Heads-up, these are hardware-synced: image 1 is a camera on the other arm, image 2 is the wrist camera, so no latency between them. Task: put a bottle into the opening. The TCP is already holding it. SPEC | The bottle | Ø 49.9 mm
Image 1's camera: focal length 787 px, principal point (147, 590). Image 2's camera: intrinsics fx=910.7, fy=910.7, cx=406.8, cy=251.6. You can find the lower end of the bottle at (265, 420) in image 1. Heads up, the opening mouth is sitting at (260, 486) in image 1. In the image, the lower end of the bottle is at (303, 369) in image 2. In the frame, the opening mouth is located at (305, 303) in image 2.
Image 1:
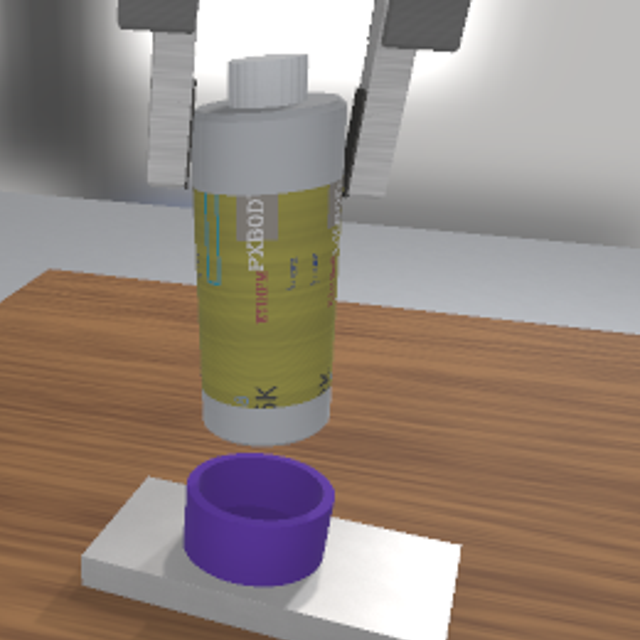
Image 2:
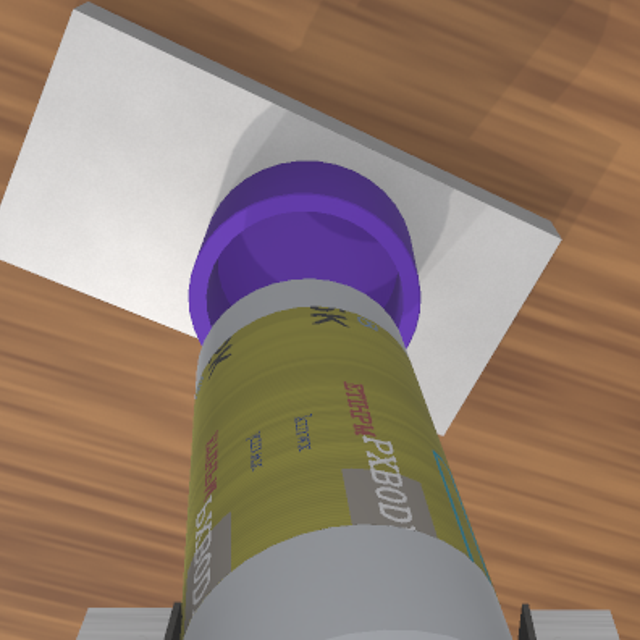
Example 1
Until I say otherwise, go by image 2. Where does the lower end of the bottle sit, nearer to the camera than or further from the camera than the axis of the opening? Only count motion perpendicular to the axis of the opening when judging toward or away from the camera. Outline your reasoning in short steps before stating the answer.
Image 2: leading end at (303, 369), opening at (305, 303)
Image 1: leading end at (265, 420), opening at (260, 486)
Let g be the gap along the axis, d the offset away from image 2's camera, and s the offset to the right in image 2
s ≈ 0.5 mm
In image 2 it looks 15.9 mm out along the axis: 0.43 g + 0.9 d = 15.9
In image 1 it looks 26.6 mm out along the axis: 0.87 g + 0.48 d - 0.07 s = 26.6
Solving: g = 28.3 mm, d = 4.1 mm
Final answer: further
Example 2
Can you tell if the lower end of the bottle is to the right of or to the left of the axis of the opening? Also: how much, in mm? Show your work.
Leading end at (303, 369), opening at (305, 303)
Gap along the axis ≈ 28.2 mm
Pushed straight in, it lands at (306, 317)
Its miss has a component of 2.0 px to the right
Scale that way ≈ 3.75 px/mm
Offset = 2.0 / 3.75 = 0.5 mm
Final answer: 0.5 mm right
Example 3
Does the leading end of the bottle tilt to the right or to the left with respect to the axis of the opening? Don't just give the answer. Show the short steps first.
Leading end at (303, 369)
50 mm back along its center line: (322, 501)
If it were straight, that would be at (294, 501)
The difference has a component of 28.7 px to the right
At about 5.28 px/mm, that's 28.7 / 5.28 = 5.4 mm
Its rear end leans asin(5.4 / 50) = 6° that way, so its leading end points to the left
Final answer: left
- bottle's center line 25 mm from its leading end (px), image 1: (266, 359)
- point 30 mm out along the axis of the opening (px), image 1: (268, 420)
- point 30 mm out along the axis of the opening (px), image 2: (301, 358)
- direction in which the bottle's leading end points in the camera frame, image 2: [-0.18, -0.39, 0.91]
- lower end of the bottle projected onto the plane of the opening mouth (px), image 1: (258, 481)
